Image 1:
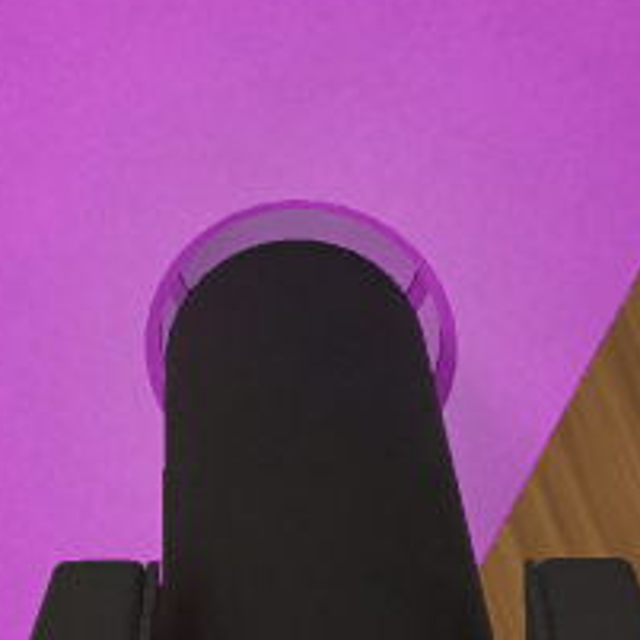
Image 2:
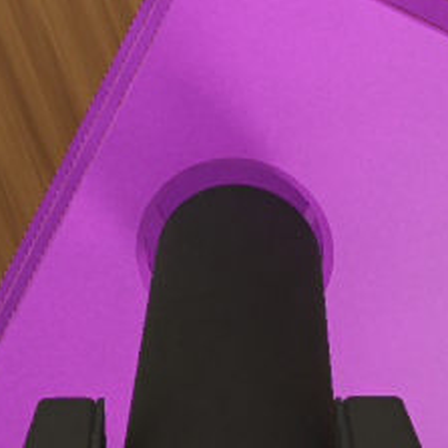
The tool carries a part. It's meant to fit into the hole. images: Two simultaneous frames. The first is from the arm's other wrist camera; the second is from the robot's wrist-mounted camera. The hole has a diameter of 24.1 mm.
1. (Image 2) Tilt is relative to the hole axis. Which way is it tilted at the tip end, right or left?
right
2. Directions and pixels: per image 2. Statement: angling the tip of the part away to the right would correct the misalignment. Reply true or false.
false
